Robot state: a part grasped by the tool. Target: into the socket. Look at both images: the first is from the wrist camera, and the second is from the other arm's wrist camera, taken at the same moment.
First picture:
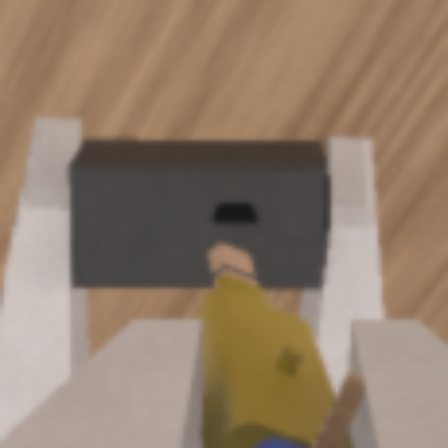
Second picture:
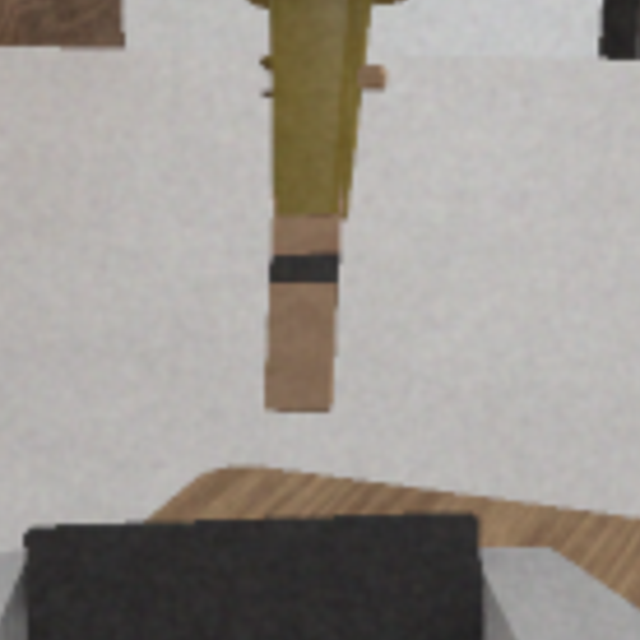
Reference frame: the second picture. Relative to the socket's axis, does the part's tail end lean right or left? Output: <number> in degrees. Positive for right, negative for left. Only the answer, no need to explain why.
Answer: +5

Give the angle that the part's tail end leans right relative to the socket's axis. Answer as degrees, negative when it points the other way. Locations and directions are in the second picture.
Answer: +5

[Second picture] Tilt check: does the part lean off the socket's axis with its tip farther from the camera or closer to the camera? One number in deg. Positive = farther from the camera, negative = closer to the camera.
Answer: +1

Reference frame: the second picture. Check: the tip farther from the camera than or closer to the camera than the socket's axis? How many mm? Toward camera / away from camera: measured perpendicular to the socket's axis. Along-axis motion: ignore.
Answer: Closer, 3.1 mm

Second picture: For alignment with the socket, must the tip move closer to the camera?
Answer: No

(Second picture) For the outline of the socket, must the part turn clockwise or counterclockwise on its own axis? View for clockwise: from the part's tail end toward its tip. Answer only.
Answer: Counterclockwise
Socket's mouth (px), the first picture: (235, 213)
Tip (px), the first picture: (231, 255)
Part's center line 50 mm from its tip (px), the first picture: (271, 417)
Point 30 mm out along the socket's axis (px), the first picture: (229, 280)
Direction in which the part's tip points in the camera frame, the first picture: [-0.13, -0.33, 0.93]
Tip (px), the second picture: (300, 411)
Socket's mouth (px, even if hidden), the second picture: (305, 528)
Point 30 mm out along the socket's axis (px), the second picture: (288, 101)
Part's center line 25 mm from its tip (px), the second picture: (318, 45)
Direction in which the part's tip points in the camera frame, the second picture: [-0.05, 1.00, -0.01]
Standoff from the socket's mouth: 7.7 mm
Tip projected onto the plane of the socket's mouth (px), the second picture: (305, 524)
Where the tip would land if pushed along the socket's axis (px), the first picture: (232, 238)

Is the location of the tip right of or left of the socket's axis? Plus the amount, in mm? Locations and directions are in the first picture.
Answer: Left, 0.4 mm

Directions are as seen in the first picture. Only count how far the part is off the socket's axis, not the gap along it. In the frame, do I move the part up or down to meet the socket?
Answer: up

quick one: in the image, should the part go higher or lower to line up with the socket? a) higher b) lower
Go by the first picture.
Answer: a

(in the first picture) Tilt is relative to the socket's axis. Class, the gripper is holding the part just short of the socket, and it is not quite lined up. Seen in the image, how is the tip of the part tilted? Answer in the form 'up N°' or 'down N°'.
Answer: up 2°

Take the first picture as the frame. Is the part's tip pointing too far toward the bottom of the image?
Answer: No
